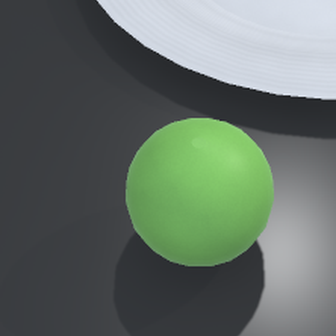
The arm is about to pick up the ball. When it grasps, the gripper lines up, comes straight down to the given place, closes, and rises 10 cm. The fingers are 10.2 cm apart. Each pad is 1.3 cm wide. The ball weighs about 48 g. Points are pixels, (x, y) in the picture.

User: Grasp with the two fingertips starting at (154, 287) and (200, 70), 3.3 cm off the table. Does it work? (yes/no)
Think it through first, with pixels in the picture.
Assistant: Way in: clear.
The fingers overlap it by 2.1 cm from their tips.
Width at the pads: 5.1 cm
Once gripped, the pads press on it about 15° from head-on.
Weight: about 48 g
Center of mass: (199, 191), 0.8 cm horizontally from the middle of where it's gripped
The pads can hold that.
Answer: yes
